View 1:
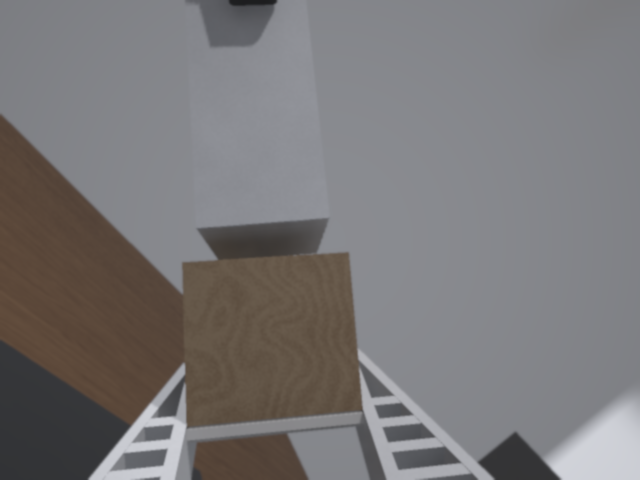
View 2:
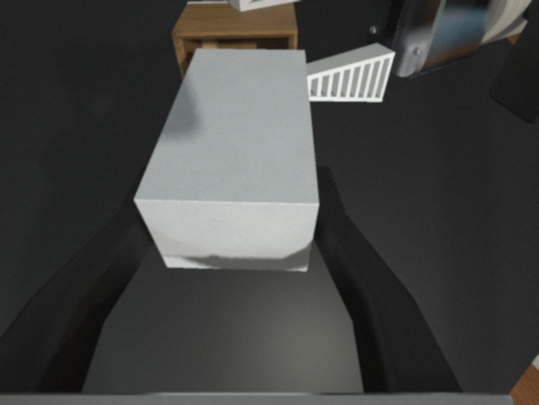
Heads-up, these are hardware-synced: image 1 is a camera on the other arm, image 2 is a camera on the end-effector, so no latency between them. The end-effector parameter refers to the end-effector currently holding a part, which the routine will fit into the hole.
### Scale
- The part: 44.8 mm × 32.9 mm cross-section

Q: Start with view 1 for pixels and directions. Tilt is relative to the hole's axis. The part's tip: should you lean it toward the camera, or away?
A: away
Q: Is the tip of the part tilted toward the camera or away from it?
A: toward
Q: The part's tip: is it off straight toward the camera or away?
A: Toward, by 2°.
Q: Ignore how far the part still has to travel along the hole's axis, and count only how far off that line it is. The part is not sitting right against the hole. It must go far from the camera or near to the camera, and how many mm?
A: Far from the camera, by 7 mm.
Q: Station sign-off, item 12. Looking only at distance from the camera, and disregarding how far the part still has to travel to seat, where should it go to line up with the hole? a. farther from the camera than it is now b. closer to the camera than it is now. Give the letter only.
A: a
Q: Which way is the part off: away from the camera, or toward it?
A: toward
